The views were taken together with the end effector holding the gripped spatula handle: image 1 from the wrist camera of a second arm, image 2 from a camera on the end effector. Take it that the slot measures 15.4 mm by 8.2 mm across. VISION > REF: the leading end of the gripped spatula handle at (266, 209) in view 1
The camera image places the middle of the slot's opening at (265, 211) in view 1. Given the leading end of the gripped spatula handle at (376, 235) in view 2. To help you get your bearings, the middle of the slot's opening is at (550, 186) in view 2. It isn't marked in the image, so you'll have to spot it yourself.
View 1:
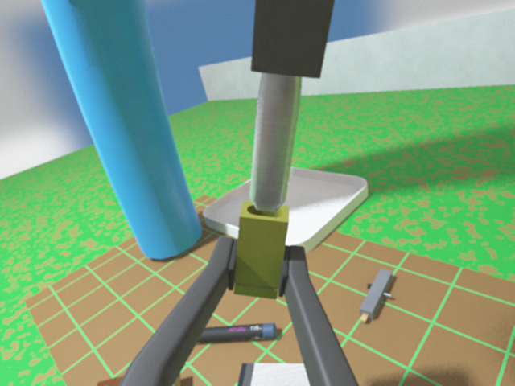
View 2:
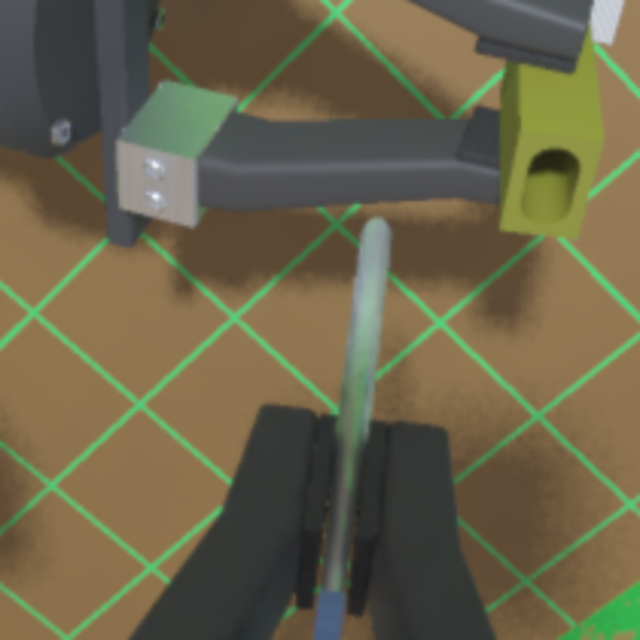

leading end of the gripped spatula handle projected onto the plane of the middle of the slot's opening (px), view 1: (261, 251)
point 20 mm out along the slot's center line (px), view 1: (270, 167)
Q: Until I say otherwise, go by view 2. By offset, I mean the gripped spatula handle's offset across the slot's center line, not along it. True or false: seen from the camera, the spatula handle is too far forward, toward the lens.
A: True
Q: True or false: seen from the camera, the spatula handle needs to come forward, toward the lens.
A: False
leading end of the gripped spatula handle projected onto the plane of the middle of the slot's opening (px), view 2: (385, 167)
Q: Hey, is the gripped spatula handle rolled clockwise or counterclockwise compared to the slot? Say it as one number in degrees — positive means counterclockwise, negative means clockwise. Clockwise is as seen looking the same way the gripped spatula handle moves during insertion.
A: 0
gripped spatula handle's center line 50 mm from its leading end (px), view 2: (343, 499)
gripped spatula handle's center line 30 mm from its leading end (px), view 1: (277, 117)
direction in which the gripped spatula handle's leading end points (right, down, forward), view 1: [-0.08, 0.88, 0.48]
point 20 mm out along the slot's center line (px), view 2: (553, 268)
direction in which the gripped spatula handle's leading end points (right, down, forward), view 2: [0.10, -0.64, 0.76]
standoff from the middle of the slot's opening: 17.2 mm
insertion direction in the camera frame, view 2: [0.11, -0.64, 0.76]
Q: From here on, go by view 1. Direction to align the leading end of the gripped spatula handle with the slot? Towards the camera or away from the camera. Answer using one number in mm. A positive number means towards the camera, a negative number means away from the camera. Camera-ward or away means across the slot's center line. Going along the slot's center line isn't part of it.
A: -26.7
